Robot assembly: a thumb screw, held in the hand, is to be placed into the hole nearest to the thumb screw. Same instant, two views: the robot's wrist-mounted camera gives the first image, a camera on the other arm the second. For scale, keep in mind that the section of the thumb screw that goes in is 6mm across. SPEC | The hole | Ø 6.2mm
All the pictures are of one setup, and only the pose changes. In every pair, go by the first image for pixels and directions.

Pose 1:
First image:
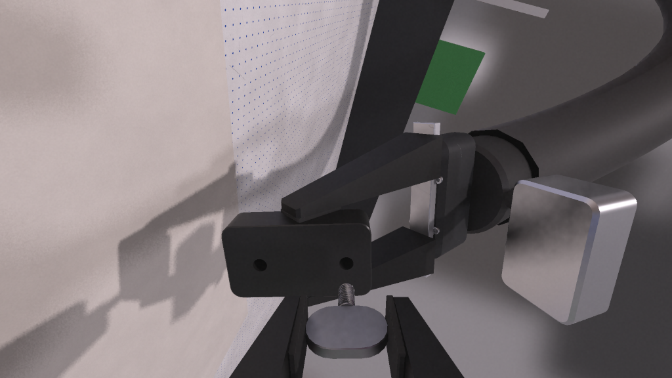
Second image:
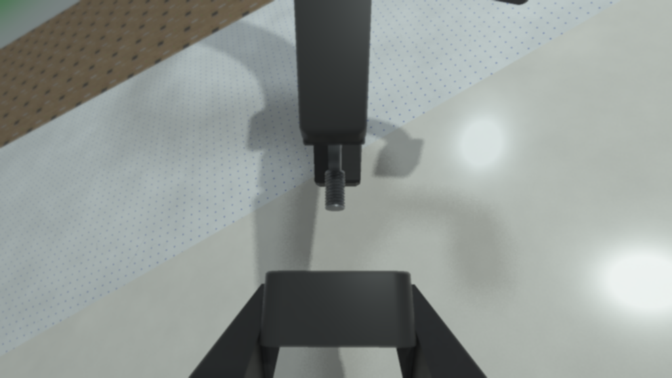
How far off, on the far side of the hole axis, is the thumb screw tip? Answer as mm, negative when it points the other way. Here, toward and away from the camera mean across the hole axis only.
0
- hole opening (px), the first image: [346, 263]
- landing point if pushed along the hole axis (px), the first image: [346, 263]

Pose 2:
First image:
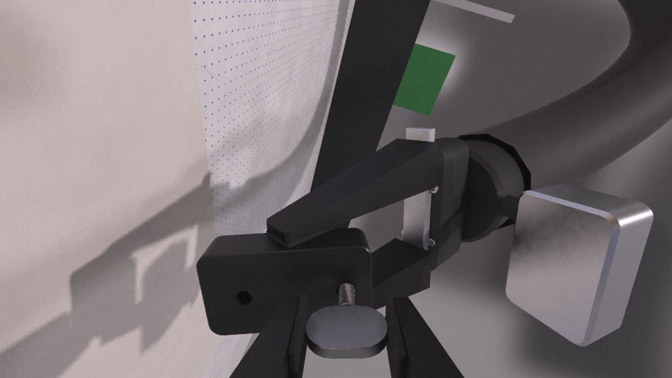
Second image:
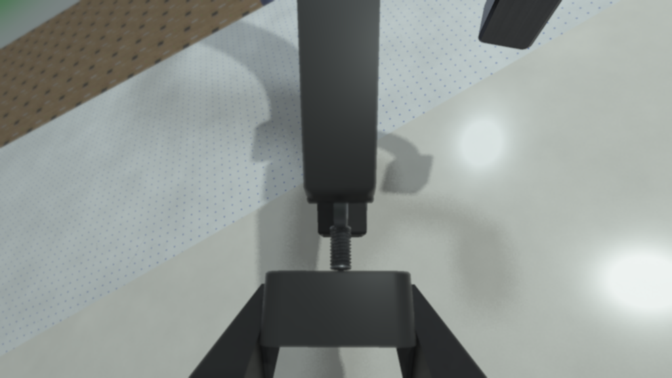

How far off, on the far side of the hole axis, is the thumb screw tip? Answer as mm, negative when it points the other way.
-2
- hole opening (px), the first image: [343, 291]
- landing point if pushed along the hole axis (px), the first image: [346, 287]

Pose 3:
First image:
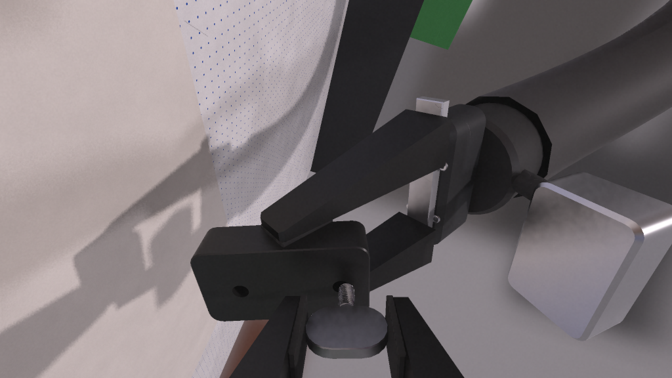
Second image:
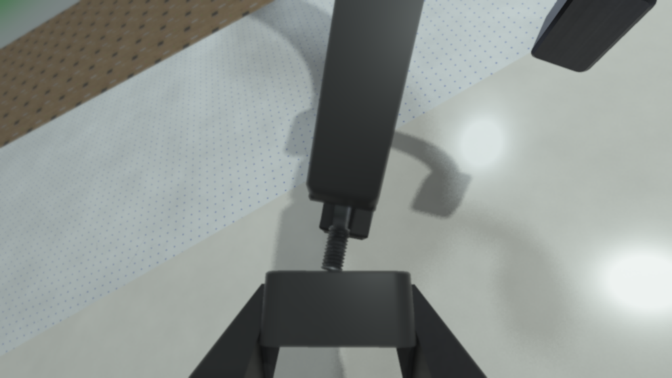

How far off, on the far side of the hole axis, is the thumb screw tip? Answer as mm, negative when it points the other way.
+1
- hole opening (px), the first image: [340, 286]
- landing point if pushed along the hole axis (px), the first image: [346, 288]

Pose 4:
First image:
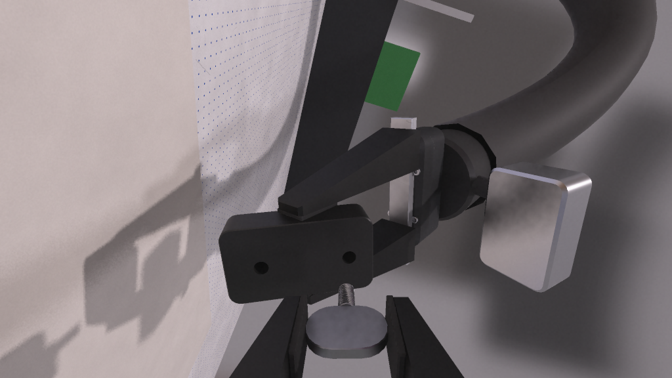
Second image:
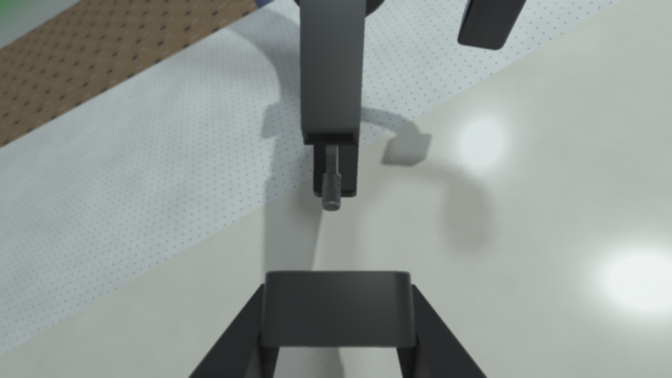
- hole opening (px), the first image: [349, 257]
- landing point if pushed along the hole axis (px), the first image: [338, 261]

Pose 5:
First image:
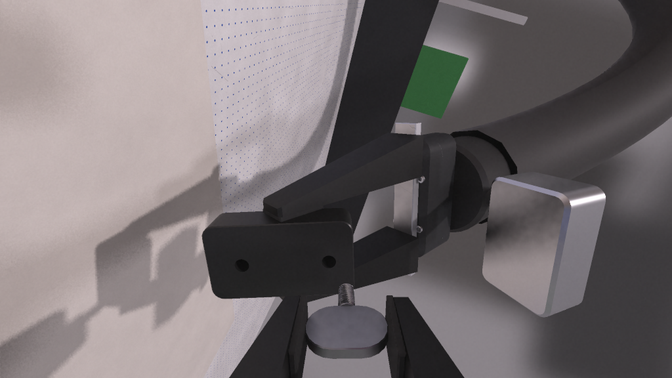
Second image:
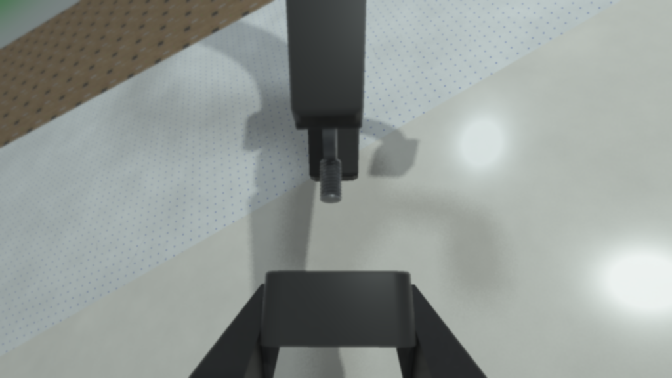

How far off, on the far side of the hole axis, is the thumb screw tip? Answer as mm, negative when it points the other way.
+1
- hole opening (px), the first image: [328, 261]
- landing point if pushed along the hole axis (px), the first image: [344, 263]
